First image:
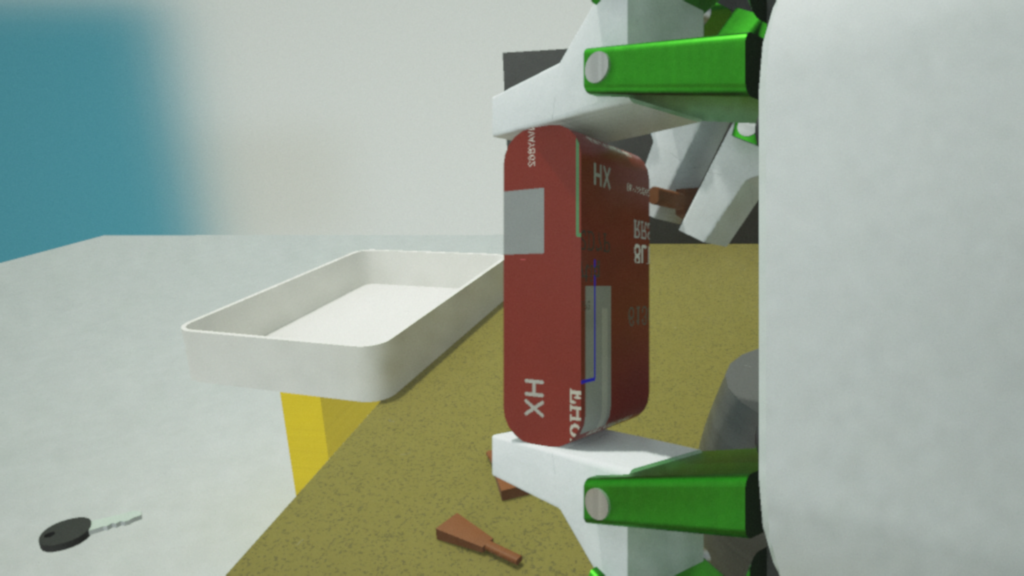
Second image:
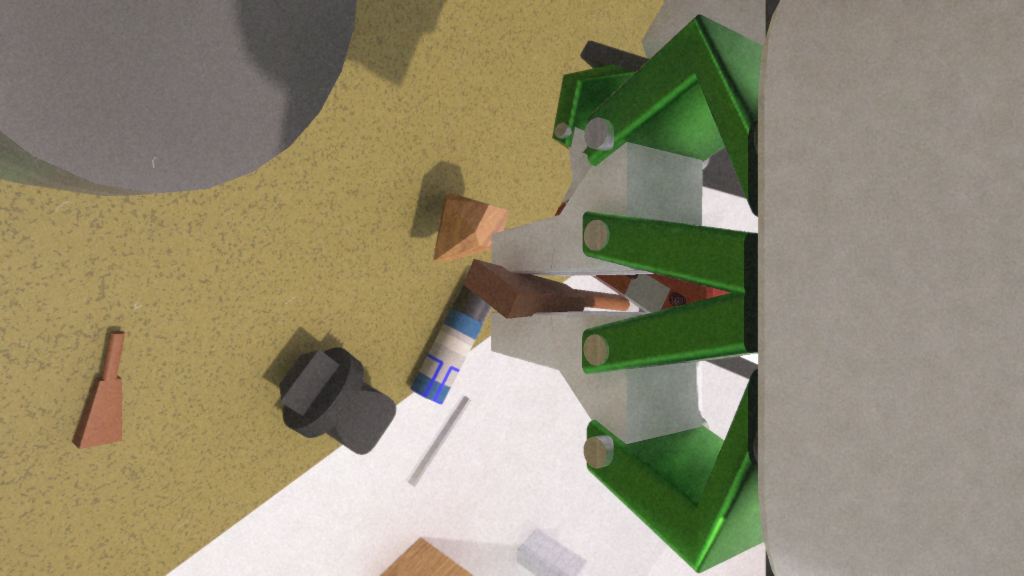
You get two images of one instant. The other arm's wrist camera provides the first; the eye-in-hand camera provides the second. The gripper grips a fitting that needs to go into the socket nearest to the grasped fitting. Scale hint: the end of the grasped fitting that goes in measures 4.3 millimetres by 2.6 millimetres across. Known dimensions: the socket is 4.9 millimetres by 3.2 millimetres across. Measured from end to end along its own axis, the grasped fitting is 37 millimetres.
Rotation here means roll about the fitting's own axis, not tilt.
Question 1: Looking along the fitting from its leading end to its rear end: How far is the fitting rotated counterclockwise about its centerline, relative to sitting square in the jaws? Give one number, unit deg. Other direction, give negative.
27
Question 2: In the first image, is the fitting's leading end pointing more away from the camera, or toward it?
Toward
